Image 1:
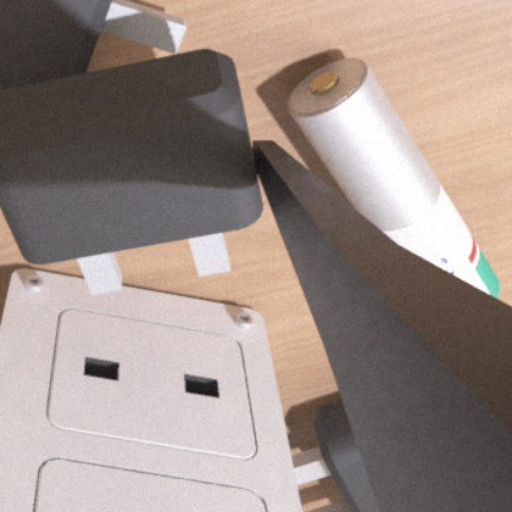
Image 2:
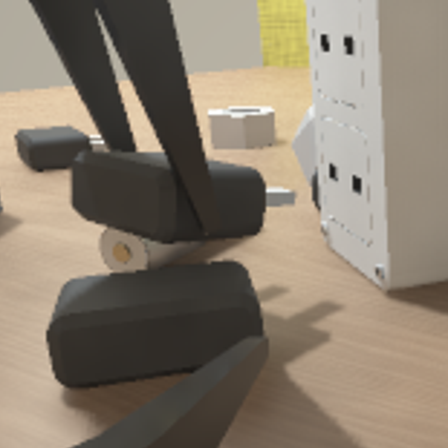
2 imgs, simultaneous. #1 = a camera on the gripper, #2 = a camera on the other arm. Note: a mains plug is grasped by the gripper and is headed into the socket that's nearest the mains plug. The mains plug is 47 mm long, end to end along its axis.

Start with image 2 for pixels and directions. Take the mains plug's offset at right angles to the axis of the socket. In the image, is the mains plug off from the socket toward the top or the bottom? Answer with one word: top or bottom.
bottom

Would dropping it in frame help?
No

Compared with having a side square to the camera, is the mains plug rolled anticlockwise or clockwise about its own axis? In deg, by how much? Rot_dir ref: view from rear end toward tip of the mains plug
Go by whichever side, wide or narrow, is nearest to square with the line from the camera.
clockwise, 9 degrees

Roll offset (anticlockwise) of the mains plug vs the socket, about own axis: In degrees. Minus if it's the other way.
+1

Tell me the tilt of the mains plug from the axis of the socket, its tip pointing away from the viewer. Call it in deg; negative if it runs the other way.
+27

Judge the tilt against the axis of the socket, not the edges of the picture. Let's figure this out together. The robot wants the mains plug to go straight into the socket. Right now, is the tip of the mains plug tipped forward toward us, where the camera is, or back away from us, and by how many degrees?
Back away from us, 27 degrees.

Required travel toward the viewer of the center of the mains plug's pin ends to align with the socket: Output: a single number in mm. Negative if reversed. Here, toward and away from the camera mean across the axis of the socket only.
-4.0

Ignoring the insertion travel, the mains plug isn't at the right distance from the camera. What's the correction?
Move it farther from the camera.

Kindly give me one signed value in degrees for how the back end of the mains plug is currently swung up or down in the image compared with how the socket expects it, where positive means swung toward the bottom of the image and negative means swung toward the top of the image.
-4°

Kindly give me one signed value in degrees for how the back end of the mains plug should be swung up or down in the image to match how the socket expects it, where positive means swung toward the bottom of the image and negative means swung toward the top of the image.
+4°

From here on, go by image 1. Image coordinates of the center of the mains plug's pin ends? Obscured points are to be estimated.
(160, 277)

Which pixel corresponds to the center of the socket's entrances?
(151, 377)

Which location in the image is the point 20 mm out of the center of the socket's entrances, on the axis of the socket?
(173, 306)

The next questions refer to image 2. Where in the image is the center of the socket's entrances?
(344, 178)

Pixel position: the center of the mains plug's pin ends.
(264, 191)

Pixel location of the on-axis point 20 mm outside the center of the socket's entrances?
(282, 185)

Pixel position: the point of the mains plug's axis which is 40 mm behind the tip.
(139, 194)

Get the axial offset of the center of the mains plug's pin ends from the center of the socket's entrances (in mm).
26.5 mm

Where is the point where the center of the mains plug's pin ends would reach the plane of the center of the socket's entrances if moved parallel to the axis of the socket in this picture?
(349, 181)

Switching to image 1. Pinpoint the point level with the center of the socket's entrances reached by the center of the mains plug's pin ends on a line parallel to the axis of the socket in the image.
(132, 373)
